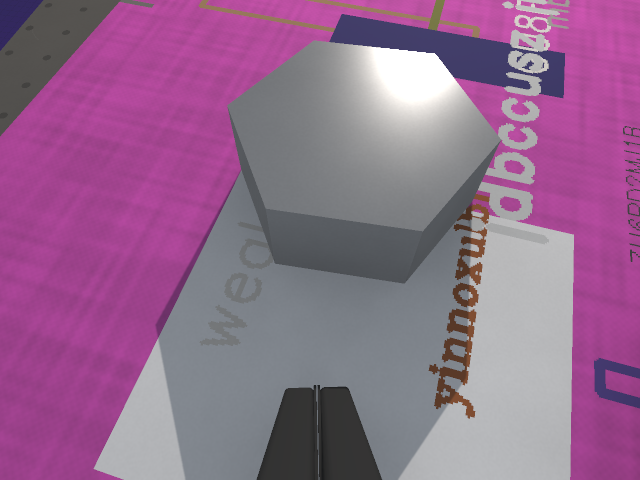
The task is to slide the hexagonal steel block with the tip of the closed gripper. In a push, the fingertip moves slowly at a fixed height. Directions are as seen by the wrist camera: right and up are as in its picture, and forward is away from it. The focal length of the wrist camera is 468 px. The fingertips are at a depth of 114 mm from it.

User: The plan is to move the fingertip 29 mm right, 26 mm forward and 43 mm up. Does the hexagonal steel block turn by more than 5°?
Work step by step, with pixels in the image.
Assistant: The push goes from [317, 402] to [415, 228].
In the image, it goes mostly up.
The center of mass is at [357, 156]. Projected to the push's height, it's at [355, 172].
The push's line passes right of the center of mass.
Pushing up, right of the center of mass, turns it counterclockwise.
Answer: Yes

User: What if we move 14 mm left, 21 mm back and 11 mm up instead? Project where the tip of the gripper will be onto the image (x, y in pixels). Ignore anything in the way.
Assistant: [247, 382]

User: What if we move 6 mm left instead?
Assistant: [294, 402]

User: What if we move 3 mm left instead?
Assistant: [305, 402]
